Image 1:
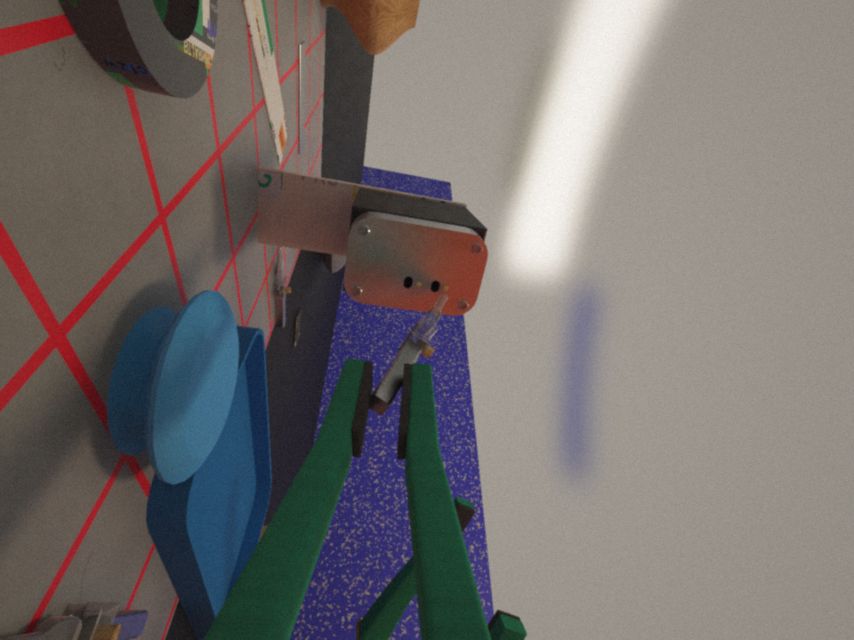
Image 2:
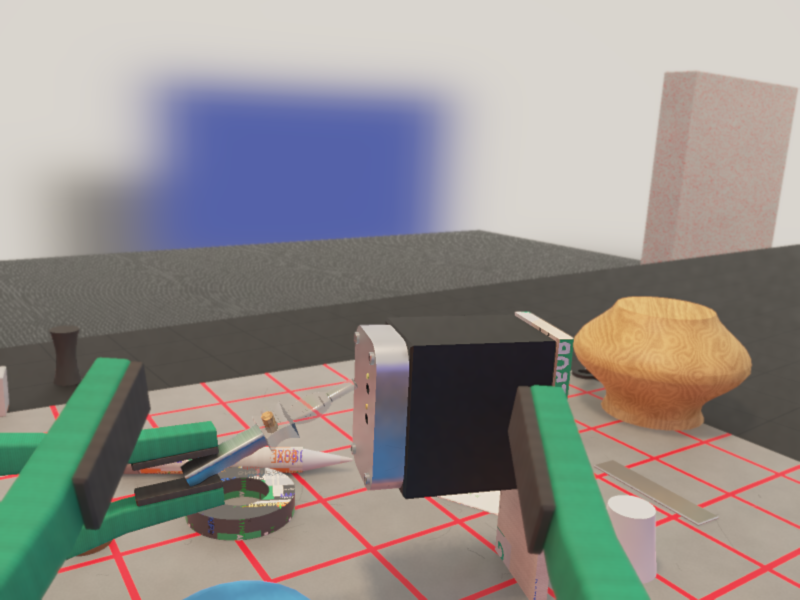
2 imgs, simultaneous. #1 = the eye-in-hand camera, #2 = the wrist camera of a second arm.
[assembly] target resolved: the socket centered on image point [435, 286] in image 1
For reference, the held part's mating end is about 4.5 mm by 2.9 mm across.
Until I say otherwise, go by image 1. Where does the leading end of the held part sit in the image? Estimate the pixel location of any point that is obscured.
[443, 298]
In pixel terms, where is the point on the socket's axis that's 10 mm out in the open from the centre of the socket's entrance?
[438, 295]
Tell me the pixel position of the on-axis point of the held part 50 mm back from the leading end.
[395, 376]
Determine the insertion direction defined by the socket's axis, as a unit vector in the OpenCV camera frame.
[-0.09, -0.43, 0.90]
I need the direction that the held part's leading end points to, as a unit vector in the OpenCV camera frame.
[0.33, -0.53, 0.78]
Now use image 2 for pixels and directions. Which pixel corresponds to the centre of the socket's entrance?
[367, 388]
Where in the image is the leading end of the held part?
[354, 382]
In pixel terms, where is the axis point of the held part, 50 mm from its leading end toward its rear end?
[223, 456]
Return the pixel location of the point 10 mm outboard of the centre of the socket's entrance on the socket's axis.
[339, 390]
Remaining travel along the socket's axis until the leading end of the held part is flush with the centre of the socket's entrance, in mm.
5.3 mm
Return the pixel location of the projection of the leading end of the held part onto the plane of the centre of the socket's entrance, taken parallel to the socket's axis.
[369, 382]
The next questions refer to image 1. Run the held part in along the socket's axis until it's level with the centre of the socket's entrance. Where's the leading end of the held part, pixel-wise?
[441, 293]
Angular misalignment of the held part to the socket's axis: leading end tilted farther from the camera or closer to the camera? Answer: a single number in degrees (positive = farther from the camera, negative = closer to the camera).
0
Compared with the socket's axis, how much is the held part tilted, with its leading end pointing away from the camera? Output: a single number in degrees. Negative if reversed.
0
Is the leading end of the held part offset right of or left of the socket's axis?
Right
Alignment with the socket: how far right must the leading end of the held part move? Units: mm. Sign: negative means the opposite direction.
-1.7
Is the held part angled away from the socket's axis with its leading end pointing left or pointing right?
Right
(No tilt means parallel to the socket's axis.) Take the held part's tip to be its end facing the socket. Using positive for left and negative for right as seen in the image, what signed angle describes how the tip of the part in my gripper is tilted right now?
-26°
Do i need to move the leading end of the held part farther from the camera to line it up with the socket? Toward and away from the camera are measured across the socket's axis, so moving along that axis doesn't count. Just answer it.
No
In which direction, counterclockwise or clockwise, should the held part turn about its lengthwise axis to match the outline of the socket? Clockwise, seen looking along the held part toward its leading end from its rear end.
Counterclockwise
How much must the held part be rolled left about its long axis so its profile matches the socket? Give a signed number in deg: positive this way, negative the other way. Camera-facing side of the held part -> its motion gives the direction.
20
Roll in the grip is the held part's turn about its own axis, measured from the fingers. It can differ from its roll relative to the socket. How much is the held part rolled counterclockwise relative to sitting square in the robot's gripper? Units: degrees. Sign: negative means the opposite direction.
-25
